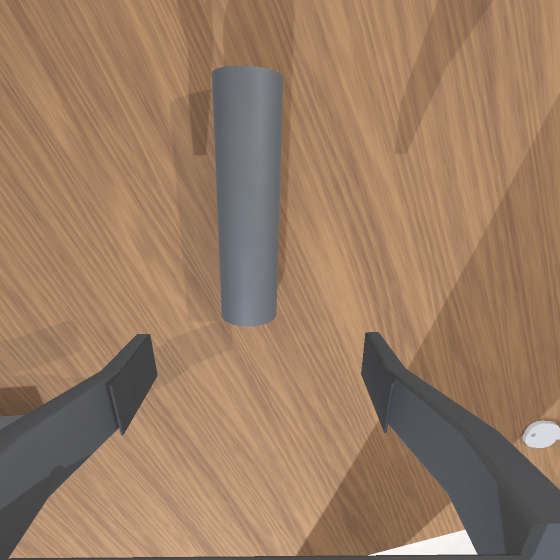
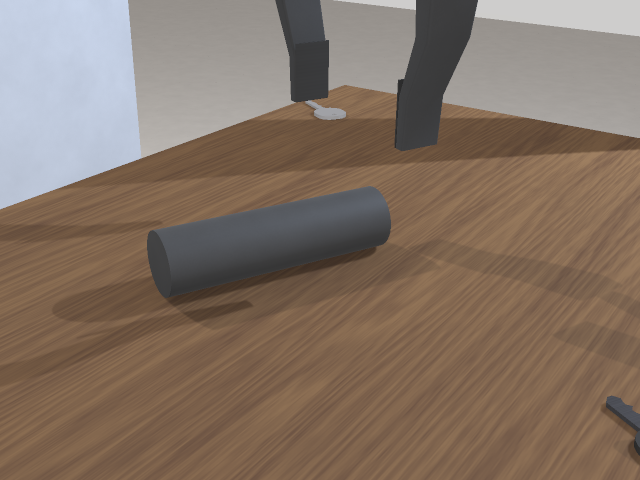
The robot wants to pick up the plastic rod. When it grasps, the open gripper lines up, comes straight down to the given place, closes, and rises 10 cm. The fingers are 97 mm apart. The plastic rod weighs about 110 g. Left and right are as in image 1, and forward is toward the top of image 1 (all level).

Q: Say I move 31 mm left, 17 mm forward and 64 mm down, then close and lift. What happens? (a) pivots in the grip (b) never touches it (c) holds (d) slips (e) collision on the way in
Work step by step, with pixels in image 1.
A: Open fingertips: [139, 274] and [290, 273]
Their height above the table: 9 mm
Way in: clear.
The fingers overlap it by 26 mm from their tips.
Width at the pads: 37 mm
Once gripped, the pads press on it head-on.
Weight: about 110 g
Center of mass: [248, 210], 41 mm horizontally from the middle of where it's gripped
The pads can hold that.
Answer: c

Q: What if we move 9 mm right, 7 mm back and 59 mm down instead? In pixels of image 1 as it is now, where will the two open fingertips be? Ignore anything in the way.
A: [204, 311] and [352, 310]

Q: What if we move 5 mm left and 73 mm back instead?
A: [163, 468] and [340, 467]

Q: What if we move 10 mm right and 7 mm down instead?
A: [179, 346] and [379, 345]

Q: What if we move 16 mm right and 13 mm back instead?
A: [191, 378] and [393, 377]

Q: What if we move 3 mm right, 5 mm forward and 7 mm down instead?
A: [165, 338] and [366, 337]

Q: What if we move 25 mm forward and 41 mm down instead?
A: [175, 275] and [348, 273]
